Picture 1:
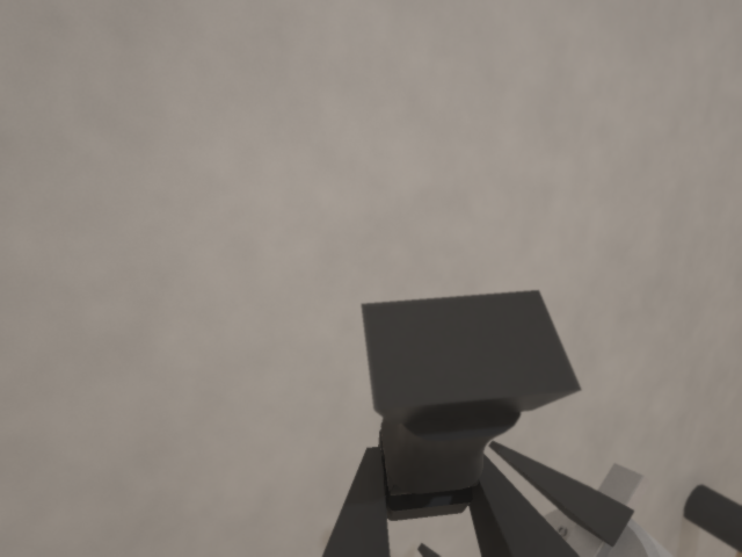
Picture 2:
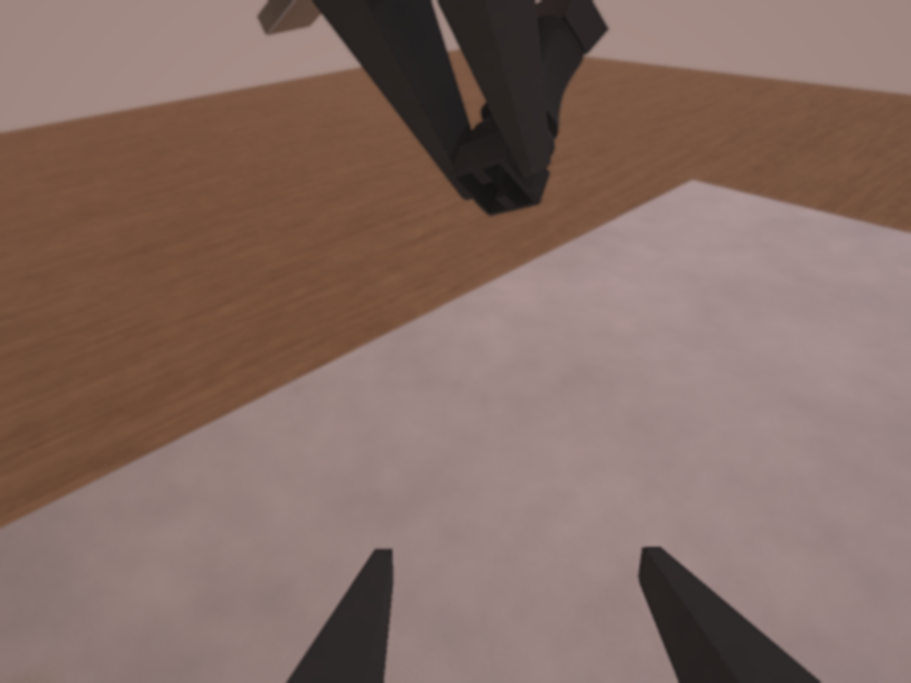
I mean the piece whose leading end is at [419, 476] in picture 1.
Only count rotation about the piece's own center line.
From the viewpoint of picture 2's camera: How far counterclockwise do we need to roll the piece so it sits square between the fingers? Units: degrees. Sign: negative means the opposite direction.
+5

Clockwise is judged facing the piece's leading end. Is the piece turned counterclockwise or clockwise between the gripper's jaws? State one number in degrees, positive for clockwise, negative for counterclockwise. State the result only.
+5

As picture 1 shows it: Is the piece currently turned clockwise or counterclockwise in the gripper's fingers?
Counterclockwise
